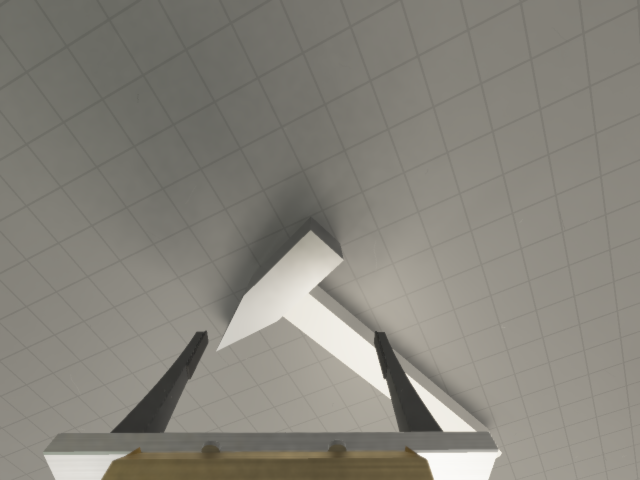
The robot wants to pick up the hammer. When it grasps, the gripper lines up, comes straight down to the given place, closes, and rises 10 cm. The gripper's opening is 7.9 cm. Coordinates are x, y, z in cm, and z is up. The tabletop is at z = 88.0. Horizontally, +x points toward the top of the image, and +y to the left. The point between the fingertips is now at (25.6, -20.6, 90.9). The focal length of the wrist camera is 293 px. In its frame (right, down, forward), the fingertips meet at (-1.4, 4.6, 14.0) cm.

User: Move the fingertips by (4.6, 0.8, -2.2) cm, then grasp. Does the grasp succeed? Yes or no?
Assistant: No

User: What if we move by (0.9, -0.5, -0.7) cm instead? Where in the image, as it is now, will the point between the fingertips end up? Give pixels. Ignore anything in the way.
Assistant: (301, 312)
